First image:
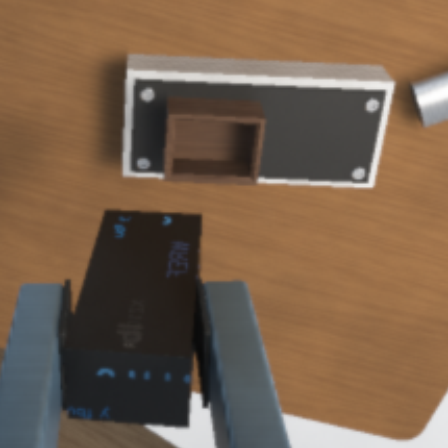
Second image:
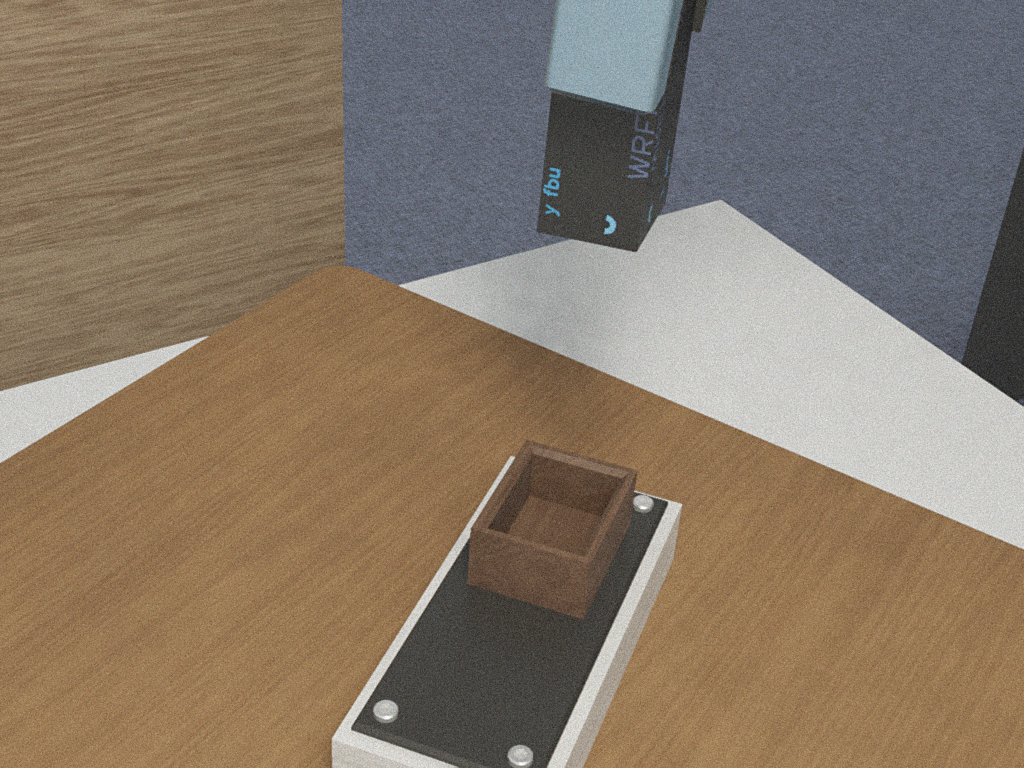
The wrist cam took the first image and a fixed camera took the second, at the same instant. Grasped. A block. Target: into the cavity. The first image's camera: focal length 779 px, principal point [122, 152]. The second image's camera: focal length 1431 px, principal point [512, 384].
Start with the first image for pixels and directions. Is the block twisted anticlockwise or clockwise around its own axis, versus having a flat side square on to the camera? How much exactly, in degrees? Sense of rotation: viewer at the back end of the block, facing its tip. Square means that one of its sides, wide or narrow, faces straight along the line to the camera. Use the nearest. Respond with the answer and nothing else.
anticlockwise, 9°
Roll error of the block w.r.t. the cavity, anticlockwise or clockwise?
anticlockwise
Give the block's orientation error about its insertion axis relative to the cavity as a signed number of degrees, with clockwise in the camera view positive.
-3°
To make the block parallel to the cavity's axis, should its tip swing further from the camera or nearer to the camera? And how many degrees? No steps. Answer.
nearer, 1°
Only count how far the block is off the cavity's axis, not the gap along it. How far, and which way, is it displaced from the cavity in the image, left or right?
23.5 mm left
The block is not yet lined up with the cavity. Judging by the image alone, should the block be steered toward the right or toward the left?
Toward the right
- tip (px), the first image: [153, 242]
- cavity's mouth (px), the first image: [213, 150]
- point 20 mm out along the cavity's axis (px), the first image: [217, 175]
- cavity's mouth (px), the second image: [556, 498]
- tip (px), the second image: [603, 217]
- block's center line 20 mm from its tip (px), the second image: [614, 132]
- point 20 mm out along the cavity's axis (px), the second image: [563, 431]
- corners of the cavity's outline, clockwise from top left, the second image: [533, 449], [622, 474], [581, 552], [487, 524]
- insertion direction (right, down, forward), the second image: [-0.06, 0.81, 0.58]
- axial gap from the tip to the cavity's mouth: 6.31 cm
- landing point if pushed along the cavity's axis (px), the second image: [579, 440]
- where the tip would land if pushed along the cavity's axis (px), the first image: [152, 153]
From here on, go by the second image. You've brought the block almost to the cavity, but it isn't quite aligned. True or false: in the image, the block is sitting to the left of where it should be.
False
